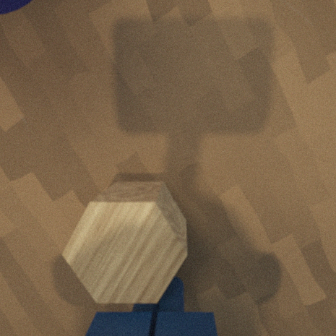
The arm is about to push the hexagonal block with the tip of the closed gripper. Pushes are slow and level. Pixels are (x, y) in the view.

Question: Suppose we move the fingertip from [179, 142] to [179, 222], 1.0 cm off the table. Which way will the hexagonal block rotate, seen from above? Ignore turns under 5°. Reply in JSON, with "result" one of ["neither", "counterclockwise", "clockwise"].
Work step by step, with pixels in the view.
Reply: In the view, it goes mostly down.
The center of mass is at [134, 234]. Projected to the push's height, it's at [137, 226].
The push's line passes right of the center of mass.
Pushing down, right of the center of mass, turns it clockwise.
Answer: {"result": "clockwise"}
